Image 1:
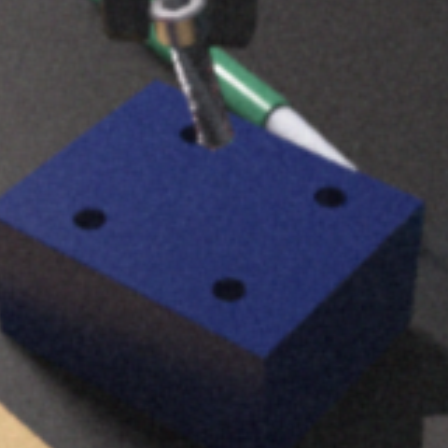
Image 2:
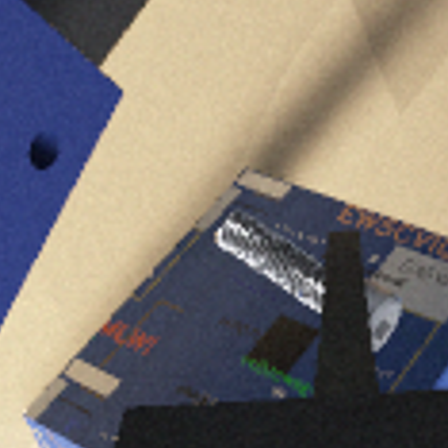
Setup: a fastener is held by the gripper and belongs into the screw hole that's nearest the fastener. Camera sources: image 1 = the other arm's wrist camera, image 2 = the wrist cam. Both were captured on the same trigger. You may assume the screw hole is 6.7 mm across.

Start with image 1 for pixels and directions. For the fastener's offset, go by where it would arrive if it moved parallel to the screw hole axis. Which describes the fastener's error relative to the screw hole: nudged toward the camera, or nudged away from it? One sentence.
It's nudged toward the camera.

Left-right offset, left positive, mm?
1.9 mm

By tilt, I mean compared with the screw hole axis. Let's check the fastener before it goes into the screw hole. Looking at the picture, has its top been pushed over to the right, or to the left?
Left

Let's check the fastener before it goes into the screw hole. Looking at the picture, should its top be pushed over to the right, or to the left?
Right

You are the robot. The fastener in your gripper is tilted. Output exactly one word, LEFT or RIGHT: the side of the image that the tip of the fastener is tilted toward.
RIGHT
